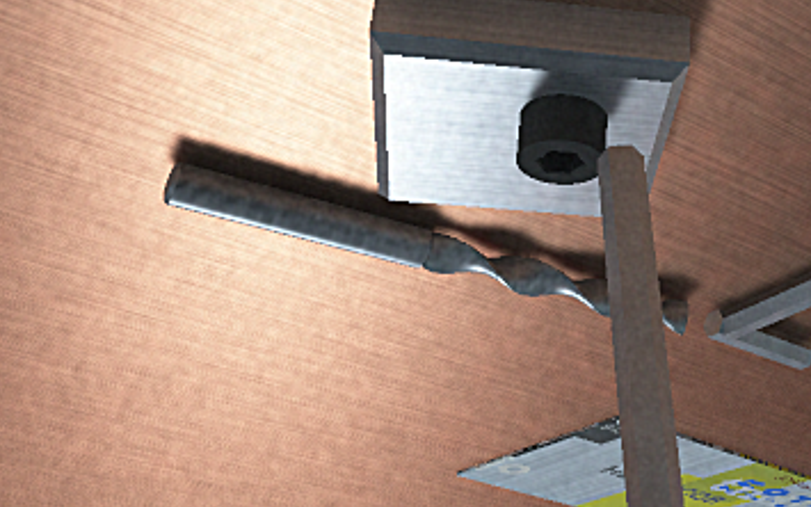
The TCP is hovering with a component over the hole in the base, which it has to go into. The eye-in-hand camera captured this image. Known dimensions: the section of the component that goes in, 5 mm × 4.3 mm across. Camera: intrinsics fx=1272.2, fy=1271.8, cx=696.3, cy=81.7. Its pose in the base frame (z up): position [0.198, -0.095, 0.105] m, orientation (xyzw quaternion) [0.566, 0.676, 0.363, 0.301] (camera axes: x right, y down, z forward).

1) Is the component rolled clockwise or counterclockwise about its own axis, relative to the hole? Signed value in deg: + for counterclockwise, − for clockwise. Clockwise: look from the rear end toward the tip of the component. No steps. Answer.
9
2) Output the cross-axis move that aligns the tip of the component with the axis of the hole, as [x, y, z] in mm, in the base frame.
[9.3, -5.6, 0.0]
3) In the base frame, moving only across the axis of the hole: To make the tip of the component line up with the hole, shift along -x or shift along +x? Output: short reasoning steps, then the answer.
Move right ≈ -6.4 mm, along [-0.08, 1.00, 0.00]
Move farther from the camera ≈ 8.8 mm, along [1.00, 0.08, 0.00]
x: -6.4 × -0.08 + 8.8 × 1.0 = 9.3 mm
So: +x
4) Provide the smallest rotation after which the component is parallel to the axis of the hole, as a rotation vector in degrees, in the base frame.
[6, 7, 0]
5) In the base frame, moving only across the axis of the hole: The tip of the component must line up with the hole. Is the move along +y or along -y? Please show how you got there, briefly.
Move right ≈ -6.4 mm, along [-0.08, 1.00, 0.00]
Move farther from the camera ≈ 8.8 mm, along [1.00, 0.08, 0.00]
y: -6.4 × 1.0 + 8.8 × 0.08 = -5.7 mm
So: -y
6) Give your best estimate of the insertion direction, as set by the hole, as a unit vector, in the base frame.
[0.00, 0.00, -1.00]
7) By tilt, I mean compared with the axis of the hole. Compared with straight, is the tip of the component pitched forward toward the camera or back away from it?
The tip is pitched back away from the camera.
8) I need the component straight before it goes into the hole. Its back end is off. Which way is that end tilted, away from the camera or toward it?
Toward the camera.
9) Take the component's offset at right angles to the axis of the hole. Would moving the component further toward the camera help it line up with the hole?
No
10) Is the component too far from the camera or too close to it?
Too close to the camera, by 8.8 mm.
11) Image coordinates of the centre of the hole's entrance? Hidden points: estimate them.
[561, 163]
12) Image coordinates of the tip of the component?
[620, 155]
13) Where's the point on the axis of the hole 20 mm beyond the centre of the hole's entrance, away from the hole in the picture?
[550, 329]
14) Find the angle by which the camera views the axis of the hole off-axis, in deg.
60°
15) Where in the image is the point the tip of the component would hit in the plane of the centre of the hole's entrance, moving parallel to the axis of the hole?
[621, 124]
